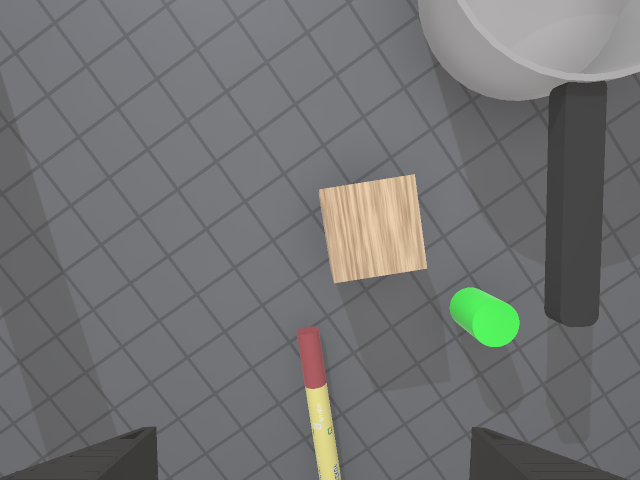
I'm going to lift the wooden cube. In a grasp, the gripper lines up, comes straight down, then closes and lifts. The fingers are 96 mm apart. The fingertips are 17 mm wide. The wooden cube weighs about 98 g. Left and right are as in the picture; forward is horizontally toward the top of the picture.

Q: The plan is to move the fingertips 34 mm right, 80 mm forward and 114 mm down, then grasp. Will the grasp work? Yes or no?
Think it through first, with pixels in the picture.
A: Open fingertips: [292, 199] and [450, 201]
Their height above the table: 41 mm
Way in: clear.
The fingers overlap it by 14 mm from their tips.
Width at the pads: 56 mm
Once gripped, the pads press on it head-on.
Weight: about 98 g
Center of mass: [367, 226], 18 mm horizontally from the middle of where it's gripped
The pads can hold that.
Answer: Yes

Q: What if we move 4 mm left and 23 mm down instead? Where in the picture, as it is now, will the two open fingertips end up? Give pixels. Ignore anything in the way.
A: [173, 411] and [431, 411]

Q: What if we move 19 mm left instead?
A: [93, 454] and [407, 454]

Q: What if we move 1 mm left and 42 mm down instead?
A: [199, 384] and [425, 385]

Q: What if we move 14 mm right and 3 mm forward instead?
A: [202, 444] and [515, 444]

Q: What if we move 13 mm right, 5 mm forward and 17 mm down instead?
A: [216, 406] and [488, 407]

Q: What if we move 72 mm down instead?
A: [220, 355] and [409, 356]
